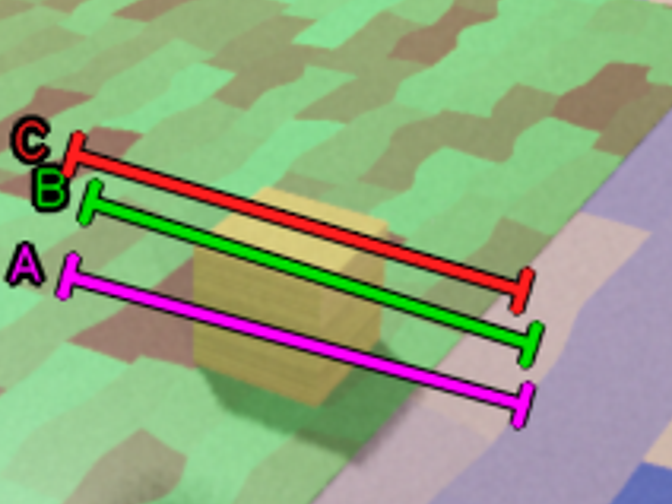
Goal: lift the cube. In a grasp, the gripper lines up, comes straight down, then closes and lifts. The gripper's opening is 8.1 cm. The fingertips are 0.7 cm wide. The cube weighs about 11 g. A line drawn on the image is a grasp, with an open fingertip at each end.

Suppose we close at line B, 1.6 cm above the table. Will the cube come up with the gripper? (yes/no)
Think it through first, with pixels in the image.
Open fingertips: [90, 202] and [531, 344]
Way in: clear.
The fingers overlap it by 0.6 cm from their tips.
Width at the pads: 2.2 cm
Once gripped, the pads press on it head-on.
Weight: about 11 g
Center of mass: [289, 293], 0.0 cm horizontally from the middle of where it's gripped
The pads can hold that.
Answer: yes
